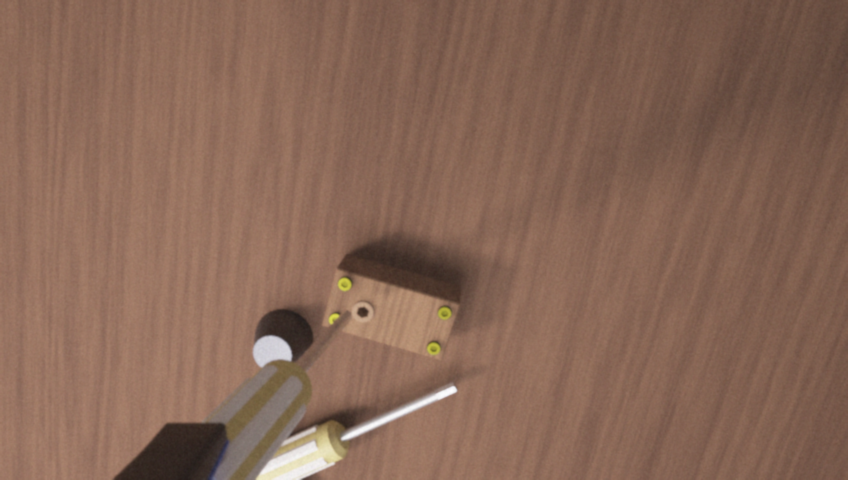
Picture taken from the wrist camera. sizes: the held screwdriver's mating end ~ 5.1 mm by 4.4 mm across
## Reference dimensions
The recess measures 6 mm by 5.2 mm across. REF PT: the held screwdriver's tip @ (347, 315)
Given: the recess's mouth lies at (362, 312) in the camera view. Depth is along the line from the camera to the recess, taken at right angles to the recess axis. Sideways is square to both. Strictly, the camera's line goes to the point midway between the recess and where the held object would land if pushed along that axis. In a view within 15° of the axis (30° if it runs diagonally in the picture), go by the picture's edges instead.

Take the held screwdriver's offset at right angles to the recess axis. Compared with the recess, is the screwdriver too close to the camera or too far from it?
Too close
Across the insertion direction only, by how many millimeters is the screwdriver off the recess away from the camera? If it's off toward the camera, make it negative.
-0.9 mm
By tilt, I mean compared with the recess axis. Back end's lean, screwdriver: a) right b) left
b
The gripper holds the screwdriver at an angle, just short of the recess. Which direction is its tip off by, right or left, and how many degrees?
Right, 6.8 degrees
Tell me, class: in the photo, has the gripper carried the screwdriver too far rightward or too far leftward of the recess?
It has carried it too far leftward.
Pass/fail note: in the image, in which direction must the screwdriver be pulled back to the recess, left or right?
Right
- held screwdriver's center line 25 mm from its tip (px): (327, 337)
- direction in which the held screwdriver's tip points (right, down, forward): [0.20, -0.22, 0.96]
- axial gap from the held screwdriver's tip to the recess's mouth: 11.2 mm
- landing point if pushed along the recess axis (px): (352, 305)
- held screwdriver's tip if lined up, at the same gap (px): (358, 322)
